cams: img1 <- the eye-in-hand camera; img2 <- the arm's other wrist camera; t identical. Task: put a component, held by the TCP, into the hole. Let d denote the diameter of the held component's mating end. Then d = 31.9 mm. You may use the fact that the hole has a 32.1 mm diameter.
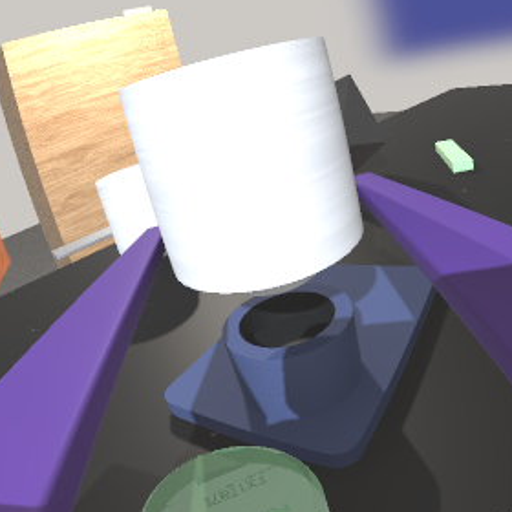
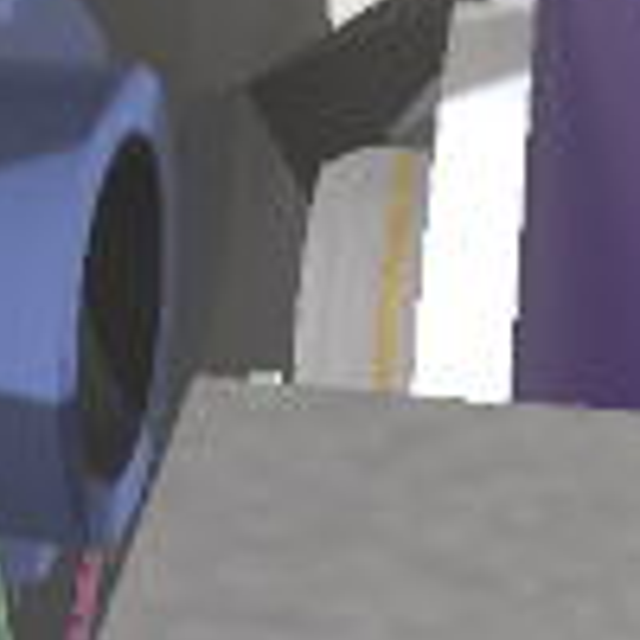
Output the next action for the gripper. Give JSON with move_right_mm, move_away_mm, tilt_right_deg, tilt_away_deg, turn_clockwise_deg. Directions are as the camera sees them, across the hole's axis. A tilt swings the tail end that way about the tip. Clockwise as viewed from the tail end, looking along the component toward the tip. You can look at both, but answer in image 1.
{"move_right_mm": 0.0, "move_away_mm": 0.0, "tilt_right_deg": 0, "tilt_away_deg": 0, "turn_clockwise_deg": 0}
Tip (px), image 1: (274, 272)
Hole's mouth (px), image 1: (286, 317)
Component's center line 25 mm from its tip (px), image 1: (255, 196)
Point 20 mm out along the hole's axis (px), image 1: (272, 263)
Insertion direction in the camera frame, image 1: [0.25, 0.93, 0.26]
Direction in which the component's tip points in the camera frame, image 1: [0.25, 0.94, 0.25]
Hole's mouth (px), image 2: (124, 308)
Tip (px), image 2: (314, 324)
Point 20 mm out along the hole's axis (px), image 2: (346, 327)
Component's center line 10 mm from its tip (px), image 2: (427, 333)
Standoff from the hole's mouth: 17.2 mm
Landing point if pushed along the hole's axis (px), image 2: (124, 307)
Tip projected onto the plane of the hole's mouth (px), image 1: (286, 317)
